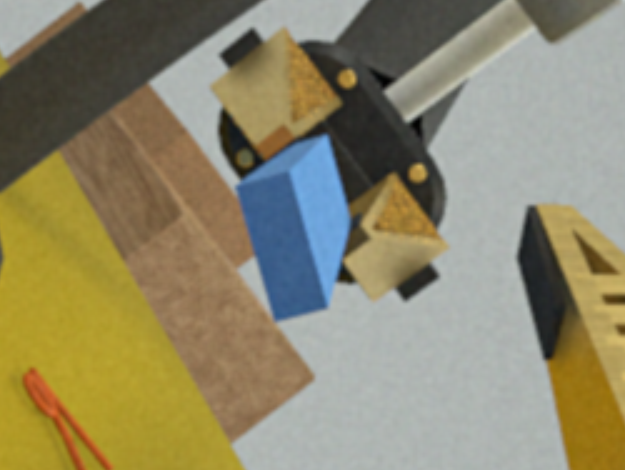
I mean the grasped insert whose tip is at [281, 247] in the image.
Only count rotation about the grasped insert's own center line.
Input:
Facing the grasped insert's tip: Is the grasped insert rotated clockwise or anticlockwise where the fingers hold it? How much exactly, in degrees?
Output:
21° clockwise
